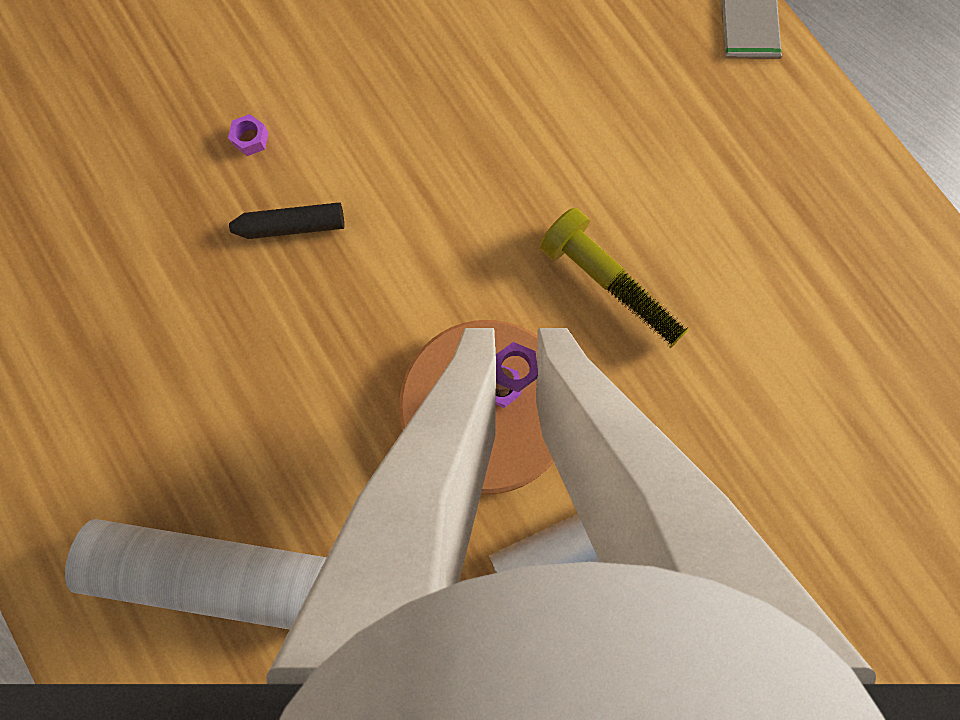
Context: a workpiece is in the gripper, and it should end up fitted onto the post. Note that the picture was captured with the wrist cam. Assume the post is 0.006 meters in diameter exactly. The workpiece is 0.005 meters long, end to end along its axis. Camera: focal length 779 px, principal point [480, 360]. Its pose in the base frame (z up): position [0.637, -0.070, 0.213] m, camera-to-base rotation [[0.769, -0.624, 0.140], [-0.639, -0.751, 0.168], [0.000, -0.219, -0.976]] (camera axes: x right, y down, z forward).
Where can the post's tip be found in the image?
[502, 378]

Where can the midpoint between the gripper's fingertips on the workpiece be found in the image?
[515, 366]

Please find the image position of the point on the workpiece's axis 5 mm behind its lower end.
[516, 365]

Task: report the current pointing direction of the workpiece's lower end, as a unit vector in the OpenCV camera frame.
[0.00, 0.22, 0.98]

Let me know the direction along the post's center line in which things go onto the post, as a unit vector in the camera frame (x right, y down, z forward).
[0.00, 0.22, 0.98]

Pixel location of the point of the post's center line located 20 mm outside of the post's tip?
[504, 361]

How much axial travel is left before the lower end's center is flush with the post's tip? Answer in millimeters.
Hard to tell when looking along the axis: roughly 6 to 27 mm. A look from the side would settle it.

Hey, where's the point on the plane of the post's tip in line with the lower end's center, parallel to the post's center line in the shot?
[513, 379]

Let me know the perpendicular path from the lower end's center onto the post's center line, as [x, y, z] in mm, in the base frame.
[-1.9, 1.9, 0.0]

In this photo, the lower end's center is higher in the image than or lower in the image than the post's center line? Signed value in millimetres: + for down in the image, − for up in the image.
0.2

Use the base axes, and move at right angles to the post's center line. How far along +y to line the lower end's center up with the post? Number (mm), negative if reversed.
1.9

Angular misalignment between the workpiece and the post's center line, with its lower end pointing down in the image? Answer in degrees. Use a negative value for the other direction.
0
